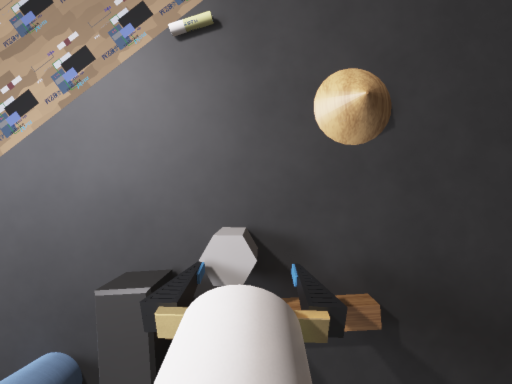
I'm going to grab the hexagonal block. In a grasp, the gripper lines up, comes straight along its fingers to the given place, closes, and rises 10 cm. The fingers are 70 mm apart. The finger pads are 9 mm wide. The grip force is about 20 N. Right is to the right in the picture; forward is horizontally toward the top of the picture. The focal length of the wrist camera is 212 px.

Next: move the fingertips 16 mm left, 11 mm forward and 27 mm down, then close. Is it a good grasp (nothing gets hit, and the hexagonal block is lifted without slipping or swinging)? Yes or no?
Yes
